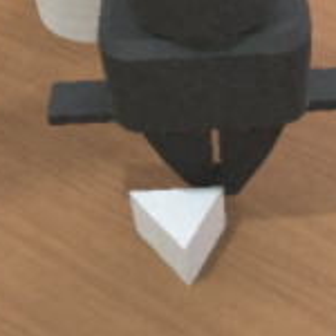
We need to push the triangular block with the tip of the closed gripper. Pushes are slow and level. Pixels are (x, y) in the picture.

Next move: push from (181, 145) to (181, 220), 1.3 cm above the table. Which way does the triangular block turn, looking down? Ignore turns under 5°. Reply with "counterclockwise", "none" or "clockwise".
none
